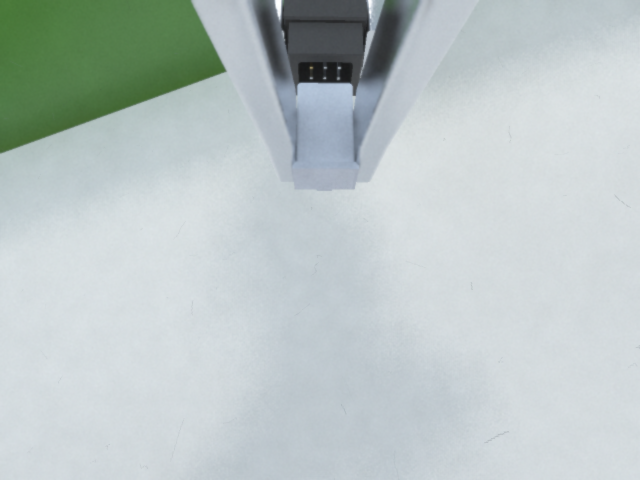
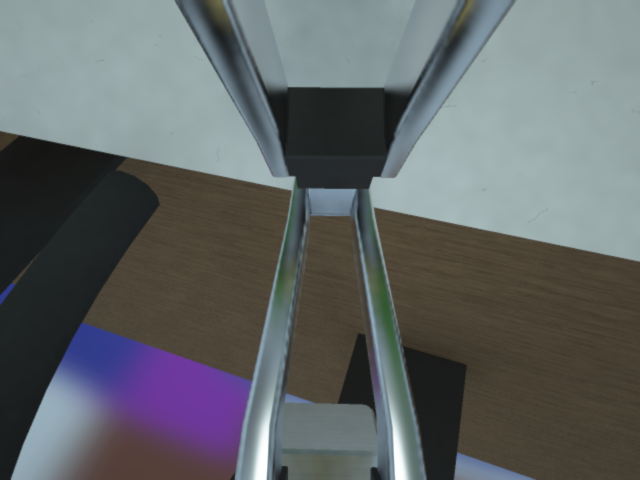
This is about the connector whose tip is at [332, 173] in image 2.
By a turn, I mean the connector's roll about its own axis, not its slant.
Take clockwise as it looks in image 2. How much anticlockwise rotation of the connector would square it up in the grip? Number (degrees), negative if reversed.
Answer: 0.0
